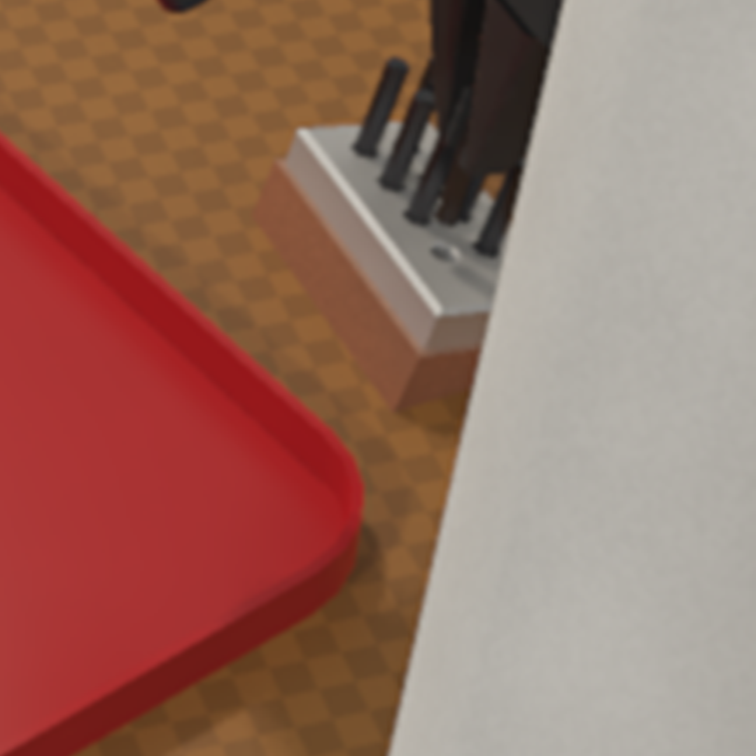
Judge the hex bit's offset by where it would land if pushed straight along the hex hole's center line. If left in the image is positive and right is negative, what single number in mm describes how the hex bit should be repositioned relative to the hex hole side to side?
-2 mm
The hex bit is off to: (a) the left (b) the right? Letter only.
a
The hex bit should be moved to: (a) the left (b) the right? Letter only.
b
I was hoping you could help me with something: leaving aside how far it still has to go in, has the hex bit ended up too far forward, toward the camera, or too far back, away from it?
forward
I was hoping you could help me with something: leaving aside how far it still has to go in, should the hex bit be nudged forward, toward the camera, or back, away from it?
back
